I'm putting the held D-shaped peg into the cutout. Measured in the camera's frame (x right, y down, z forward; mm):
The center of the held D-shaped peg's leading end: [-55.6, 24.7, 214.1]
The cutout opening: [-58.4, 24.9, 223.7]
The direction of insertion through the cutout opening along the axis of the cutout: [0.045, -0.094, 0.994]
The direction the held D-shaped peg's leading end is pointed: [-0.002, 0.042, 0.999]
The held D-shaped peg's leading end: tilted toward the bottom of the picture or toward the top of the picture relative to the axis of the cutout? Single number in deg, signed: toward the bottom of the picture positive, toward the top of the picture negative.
8
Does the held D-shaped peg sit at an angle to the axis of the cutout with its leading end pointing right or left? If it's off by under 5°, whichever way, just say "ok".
ok
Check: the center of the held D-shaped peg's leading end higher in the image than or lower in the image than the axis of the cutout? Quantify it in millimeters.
Higher, 1.1 mm
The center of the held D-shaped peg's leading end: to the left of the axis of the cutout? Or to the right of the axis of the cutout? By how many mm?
Right, 3.2 mm
